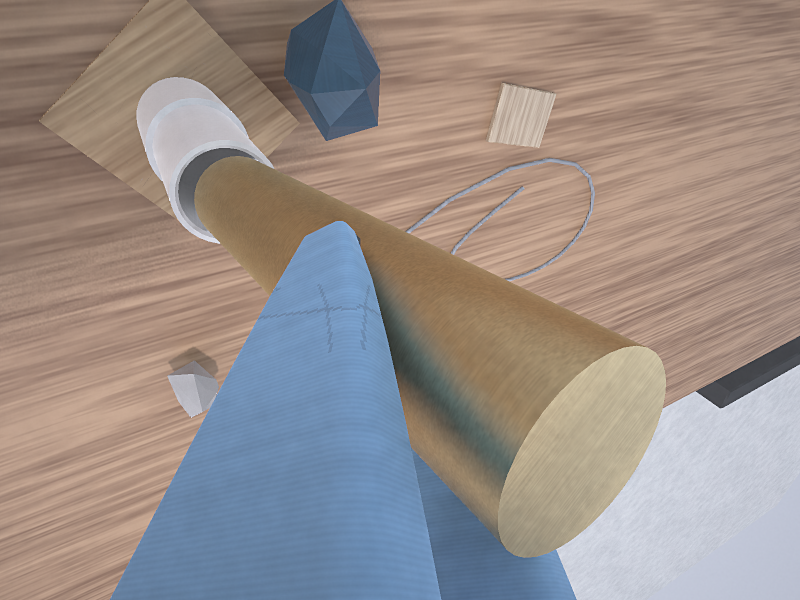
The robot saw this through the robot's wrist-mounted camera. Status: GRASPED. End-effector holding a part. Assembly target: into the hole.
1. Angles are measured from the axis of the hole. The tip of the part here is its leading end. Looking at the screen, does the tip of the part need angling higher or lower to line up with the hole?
Higher
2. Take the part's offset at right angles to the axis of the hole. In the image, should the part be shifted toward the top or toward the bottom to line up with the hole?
Toward the bottom
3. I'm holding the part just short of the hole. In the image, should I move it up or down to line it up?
down
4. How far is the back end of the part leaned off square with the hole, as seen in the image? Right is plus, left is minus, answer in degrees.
5.1°
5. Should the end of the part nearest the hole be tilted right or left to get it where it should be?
right
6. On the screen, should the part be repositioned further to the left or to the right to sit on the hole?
It should be repositioned further to the left.
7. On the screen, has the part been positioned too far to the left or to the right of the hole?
It has been positioned too far to the right.
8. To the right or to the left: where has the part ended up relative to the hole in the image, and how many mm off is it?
To the right, 1.5 mm
